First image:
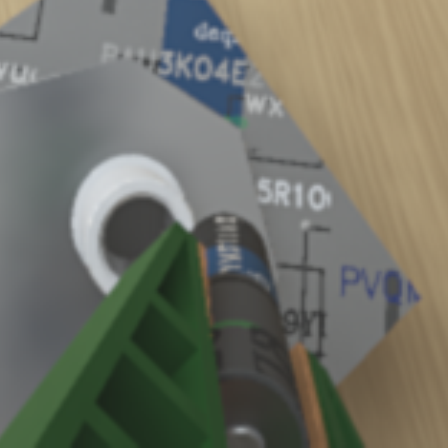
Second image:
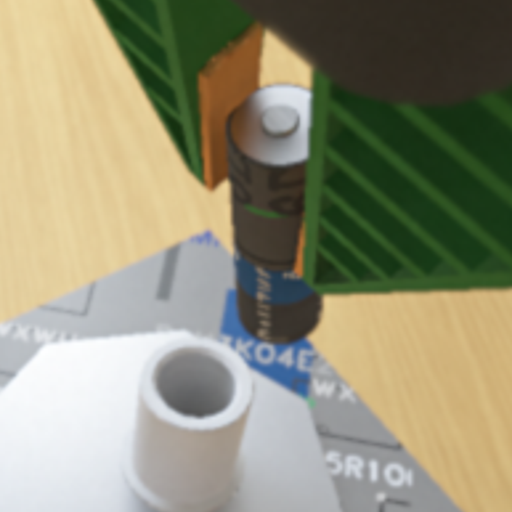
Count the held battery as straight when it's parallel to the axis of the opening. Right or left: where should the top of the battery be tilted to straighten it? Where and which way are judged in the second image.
right
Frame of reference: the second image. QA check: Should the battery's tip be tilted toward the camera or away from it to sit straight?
The tip should be tilted 11.0° toward the camera.
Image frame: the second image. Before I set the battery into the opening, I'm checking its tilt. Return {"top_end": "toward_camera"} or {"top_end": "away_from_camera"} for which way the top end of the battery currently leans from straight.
{"top_end": "toward_camera"}
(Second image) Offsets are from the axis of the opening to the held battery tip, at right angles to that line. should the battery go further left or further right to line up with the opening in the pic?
further left
